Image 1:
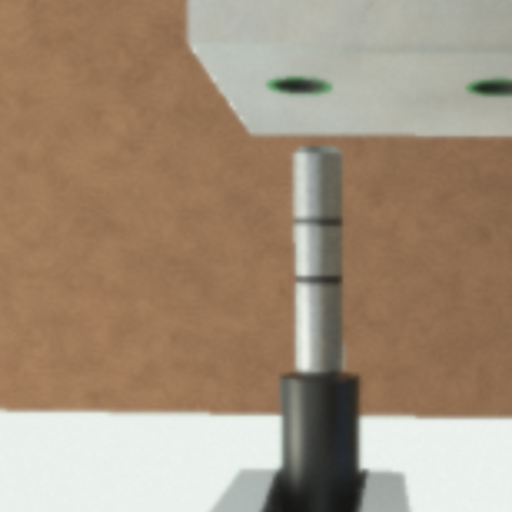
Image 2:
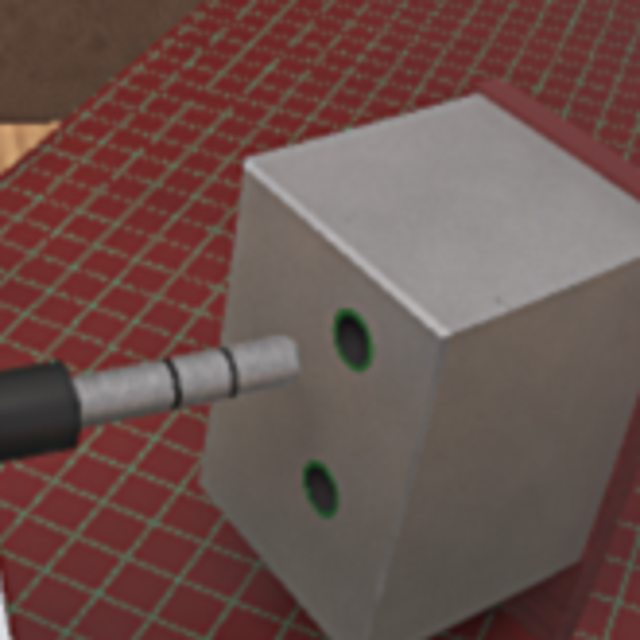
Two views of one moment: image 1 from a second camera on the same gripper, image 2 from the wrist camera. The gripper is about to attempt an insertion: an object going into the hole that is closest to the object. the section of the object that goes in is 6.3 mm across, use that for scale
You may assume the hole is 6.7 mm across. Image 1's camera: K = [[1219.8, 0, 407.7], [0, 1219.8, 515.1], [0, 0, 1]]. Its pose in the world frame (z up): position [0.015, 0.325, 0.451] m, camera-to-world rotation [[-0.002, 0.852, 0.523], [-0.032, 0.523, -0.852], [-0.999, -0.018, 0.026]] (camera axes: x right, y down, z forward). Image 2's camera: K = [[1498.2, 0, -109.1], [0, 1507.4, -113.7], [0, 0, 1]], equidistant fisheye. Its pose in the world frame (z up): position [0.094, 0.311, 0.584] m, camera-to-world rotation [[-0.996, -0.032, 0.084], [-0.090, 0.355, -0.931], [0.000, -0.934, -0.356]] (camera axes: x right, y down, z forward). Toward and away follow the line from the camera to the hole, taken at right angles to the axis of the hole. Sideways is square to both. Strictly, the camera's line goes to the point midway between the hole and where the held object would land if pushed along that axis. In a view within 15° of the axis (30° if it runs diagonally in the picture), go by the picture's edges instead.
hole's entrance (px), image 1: [299, 86]
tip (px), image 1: [318, 146]
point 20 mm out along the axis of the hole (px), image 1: [298, 244]
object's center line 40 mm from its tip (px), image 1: [320, 448]
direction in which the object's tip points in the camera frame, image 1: [0.01, -0.97, -0.23]
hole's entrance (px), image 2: [352, 340]
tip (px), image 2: [293, 358]
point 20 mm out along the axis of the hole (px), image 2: [218, 386]
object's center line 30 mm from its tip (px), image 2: [65, 404]
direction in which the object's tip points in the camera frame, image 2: [0.97, -0.09, 0.21]
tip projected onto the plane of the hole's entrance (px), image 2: [338, 342]
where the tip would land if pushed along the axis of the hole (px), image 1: [318, 91]
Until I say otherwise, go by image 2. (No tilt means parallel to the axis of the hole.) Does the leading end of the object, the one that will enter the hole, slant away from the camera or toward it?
toward
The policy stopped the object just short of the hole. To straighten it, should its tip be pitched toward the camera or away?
Its tip should be pitched away from the camera.
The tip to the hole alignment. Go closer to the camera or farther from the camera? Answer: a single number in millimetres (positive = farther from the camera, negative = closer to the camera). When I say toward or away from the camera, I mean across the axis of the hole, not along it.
-3.4
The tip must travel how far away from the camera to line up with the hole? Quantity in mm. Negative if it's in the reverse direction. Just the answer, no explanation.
-3.4
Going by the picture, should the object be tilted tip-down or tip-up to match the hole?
tip-up
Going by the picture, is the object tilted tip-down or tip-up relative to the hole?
tip-down
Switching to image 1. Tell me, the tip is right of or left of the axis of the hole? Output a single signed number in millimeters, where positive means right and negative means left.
2.5
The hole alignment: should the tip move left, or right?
left
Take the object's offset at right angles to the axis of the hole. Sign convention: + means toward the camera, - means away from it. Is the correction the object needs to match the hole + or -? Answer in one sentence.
The correction is +.
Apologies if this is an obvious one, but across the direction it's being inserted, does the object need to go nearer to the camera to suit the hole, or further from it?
nearer
